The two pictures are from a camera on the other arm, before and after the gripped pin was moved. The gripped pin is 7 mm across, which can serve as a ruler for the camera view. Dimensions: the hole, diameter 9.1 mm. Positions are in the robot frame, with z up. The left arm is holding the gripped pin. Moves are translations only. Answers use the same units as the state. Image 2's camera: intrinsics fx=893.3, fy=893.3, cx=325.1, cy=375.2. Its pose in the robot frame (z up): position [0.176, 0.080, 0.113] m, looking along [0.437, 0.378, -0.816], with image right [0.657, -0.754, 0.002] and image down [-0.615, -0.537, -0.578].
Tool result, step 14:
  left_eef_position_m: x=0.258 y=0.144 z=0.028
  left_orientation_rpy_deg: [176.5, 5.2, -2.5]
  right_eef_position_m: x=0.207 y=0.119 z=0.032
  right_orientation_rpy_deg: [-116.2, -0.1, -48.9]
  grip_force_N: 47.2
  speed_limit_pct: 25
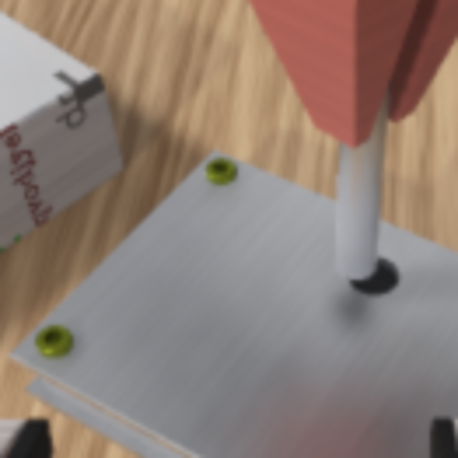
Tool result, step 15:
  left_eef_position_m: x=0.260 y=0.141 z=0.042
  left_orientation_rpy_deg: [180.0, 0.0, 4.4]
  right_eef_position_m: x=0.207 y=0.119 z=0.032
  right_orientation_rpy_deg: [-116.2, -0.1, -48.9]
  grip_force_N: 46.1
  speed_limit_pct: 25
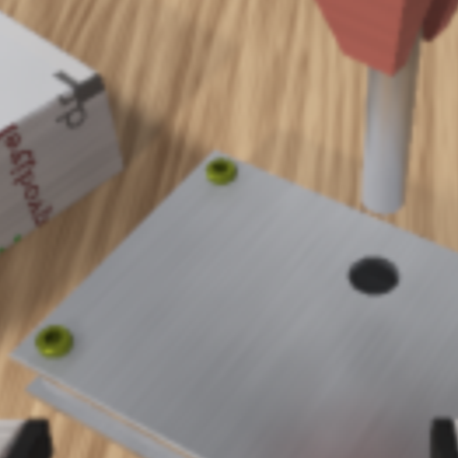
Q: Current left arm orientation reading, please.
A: [180.0, 0.0, 4.4]

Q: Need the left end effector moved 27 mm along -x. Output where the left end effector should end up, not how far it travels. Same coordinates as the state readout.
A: x=0.233 y=0.141 z=0.042

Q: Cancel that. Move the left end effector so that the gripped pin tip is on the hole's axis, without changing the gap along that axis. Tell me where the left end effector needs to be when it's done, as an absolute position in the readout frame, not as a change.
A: x=0.260 y=0.142 z=0.042
